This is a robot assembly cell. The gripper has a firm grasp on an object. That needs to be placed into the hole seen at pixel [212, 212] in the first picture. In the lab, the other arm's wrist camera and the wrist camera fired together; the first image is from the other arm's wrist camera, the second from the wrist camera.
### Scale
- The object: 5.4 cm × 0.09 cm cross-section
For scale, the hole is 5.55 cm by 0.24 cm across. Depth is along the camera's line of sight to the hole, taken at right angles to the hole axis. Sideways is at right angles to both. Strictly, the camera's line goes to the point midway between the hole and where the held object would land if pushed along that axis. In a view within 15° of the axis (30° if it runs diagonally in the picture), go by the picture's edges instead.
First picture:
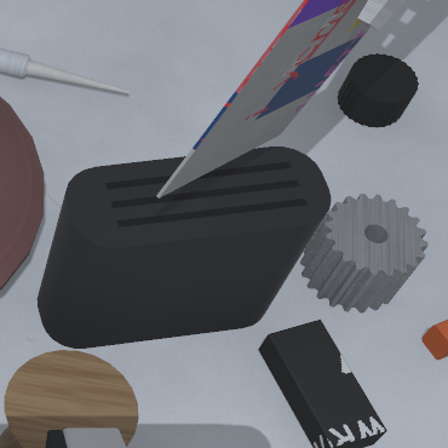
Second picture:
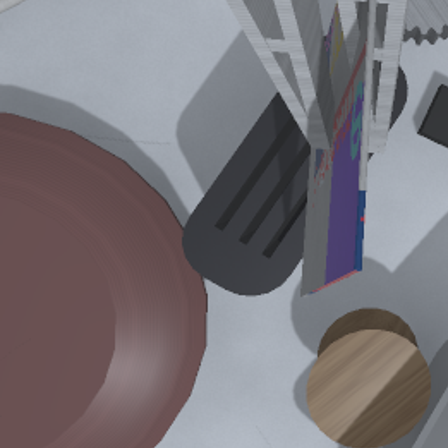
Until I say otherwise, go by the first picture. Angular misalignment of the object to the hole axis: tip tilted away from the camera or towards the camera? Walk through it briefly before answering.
If it were straight, the object would be seen about 45° from end-on
It's seen about 54° from end-on
Its back end leans 54 - 45 = 9° away from the camera, so its tip points towards the camera
Final answer: towards
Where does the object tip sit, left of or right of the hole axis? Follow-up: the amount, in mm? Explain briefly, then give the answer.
Tip at [220, 164], hole at [212, 212]
Gap along the axis ≈ 20.3 mm
Pushed straight in, it lands at [198, 213]
Its miss has a component of 12.5 px left
Scale that way ≈ 3.59 px/mm
Offset = 12.5 / 3.59 = 3.5 mm
Final answer: left, 3.5 mm
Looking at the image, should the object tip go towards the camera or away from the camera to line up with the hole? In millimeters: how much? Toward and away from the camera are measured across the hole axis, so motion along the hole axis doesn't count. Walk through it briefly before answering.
Tip at [220, 164], hole at [212, 212]
Gap along the axis ≈ 20.3 mm
Pushed straight in, it lands at [198, 213]
Its miss has a component of 5.8 px towards the camera
Scale that way ≈ 2.75 px/mm
Offset = 5.8 / 2.75 = 2.1 mm
Final answer: away, 2.1 mm
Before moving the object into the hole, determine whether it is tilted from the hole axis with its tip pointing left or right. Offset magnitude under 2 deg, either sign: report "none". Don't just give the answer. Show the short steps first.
Tip at [220, 164]
50 mm back along its center line: [342, 12]
If it were straight, that would be at [289, 11]
The difference has a component of 49.2 px right
At about 4.55 px/mm, that's 49.2 / 4.55 = 10.8 mm
Its back end leans asin(10.8 / 50) = 12° that way, so its tip points left
Final answer: left
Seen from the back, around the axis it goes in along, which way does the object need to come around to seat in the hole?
Clockwise
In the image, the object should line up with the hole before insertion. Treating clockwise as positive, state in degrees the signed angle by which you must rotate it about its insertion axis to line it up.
+29°
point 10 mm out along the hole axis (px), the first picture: [223, 189]
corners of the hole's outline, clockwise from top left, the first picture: [116, 220], [304, 198], [307, 204], [118, 227]
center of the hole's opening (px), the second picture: [325, 169]
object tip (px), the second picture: [310, 183]
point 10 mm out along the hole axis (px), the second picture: [323, 170]
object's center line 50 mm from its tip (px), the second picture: [335, 128]
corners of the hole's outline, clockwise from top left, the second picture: [379, 83], [386, 88], [269, 258], [261, 254]
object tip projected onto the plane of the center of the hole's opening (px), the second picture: [315, 181]
